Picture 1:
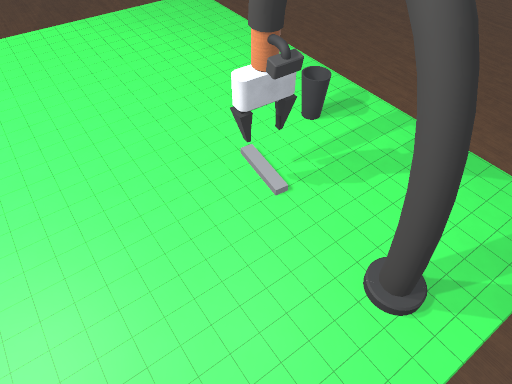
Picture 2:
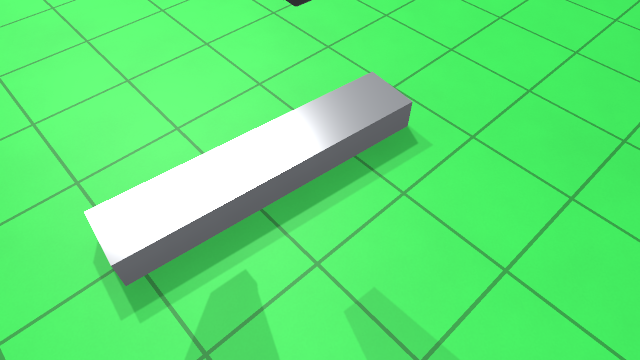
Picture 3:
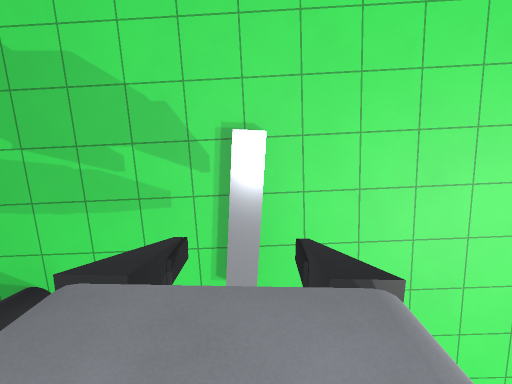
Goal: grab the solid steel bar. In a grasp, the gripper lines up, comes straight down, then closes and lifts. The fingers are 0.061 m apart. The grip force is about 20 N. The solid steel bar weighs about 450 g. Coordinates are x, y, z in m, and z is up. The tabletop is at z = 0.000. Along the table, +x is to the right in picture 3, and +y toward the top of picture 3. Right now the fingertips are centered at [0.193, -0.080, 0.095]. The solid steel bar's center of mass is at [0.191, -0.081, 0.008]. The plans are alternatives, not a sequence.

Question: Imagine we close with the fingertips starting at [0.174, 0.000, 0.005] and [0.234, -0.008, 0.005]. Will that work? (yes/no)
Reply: no

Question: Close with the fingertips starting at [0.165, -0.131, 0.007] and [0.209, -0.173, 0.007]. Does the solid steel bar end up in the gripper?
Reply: No

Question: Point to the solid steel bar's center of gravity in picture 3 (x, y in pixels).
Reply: [245, 211]

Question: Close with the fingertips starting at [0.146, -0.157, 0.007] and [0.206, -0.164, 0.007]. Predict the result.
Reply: The fingers miss it, and close on air.

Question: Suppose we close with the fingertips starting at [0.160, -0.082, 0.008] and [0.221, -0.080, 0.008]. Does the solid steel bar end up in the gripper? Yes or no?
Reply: Yes

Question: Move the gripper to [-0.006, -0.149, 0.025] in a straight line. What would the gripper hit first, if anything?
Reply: The cup

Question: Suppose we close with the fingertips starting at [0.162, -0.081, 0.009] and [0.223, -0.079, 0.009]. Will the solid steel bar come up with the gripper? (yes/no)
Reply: yes

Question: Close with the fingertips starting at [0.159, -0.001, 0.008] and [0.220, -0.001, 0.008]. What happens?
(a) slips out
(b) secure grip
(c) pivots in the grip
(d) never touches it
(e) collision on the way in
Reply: d

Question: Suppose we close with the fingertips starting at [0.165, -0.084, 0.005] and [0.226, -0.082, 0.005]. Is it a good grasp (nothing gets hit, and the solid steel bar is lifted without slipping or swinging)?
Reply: Yes

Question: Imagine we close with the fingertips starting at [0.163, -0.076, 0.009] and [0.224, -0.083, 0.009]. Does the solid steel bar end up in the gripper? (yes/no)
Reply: yes

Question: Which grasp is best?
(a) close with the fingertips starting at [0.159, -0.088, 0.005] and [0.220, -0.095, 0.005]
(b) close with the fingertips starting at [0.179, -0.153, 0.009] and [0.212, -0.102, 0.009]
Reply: (a)

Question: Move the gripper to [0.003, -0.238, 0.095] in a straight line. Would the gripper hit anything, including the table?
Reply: Yes

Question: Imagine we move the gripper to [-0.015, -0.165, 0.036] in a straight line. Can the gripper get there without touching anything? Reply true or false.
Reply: false

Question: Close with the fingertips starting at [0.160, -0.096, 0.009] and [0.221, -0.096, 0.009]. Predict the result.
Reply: It's held firmly, and lifts cleanly.
